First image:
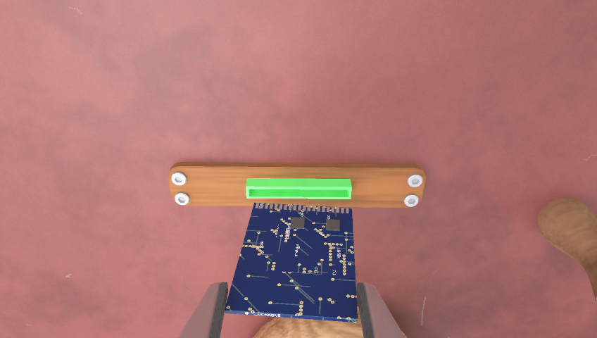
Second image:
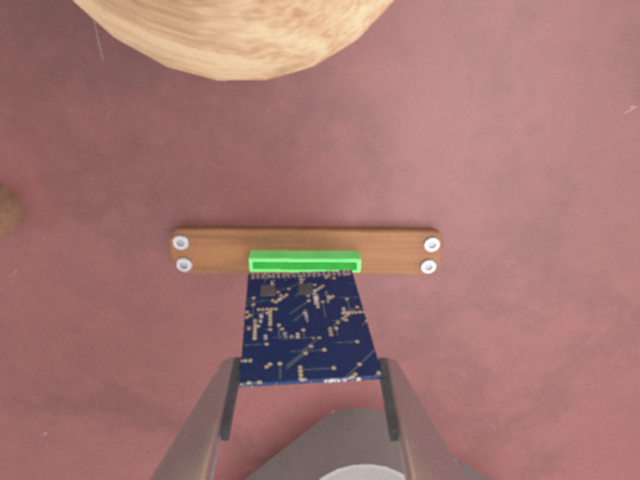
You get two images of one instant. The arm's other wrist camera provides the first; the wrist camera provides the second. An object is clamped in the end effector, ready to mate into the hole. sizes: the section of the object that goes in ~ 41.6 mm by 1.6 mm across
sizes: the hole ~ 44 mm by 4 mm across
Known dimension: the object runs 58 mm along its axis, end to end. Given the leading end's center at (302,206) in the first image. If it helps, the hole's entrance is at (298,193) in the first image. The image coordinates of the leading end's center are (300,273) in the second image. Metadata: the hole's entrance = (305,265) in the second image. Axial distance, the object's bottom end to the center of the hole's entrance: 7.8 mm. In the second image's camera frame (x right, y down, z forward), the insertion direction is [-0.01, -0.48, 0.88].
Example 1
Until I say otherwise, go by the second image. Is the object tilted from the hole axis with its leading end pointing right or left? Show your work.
Leading end at (300,273)
50 mm back along its center line: (309,362)
If it were straight, that would be at (296,362)
The difference has a component of 13.4 px right
At about 3.29 px/mm, that's 13.4 / 3.29 = 4.1 mm
Its tail end leans asin(4.1 / 50) = 5° that way, so its leading end points left
Answer: left

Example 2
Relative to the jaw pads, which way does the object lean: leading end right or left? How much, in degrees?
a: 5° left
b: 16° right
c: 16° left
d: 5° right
a

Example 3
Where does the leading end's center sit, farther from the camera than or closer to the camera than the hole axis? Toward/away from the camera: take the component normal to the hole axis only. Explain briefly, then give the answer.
The second image: leading end at (300,273), hole at (305,265)
The first image: leading end at (302,206), hole at (298,193)
Let g be the gap along the axis, d the offset away from the second image's camera, and s the offset to the right in the second image
s ≈ -1.7 mm
In the second image it looks 2.9 mm out along the axis: 0.53 g + 0.85 d + 0.01 s = 2.9
In the first image it looks 5.6 mm out along the axis: 0.57 g - 0.82 d - 0.05 s = 5.6
Solving: g = 7.7 mm, d = -1.4 mm
Answer: closer

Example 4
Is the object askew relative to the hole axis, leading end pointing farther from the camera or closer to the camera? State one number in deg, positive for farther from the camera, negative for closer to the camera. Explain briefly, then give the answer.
Leading end at (300,273)
50 mm back along its center line: (309,362)
If it were straight, that would be at (296,362)
The difference has a component of 0.0 px closer to the camera
At about 2.46 px/mm, that's 0.0 / 2.46 = 0.0 mm
Its tail end leans asin(0.0 / 50) = 0° that way
Answer: 0
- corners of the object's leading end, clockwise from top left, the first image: (254,202), (351,207), (351,210), (254,205)
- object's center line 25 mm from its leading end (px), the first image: (298,245)
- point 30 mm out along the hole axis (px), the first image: (299,238)
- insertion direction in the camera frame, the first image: [-0.01, -0.52, 0.85]
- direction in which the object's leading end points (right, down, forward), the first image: [0.08, -0.52, 0.85]
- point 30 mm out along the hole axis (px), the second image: (303,310)
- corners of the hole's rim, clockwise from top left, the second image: (252,261), (357,262), (357,270), (252,269)
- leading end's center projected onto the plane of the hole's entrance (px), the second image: (300,262)
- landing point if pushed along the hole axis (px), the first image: (302,196)

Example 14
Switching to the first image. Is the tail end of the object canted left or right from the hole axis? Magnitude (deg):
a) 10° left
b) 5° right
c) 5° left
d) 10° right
c

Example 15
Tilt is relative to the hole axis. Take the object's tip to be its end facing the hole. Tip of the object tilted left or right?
Right
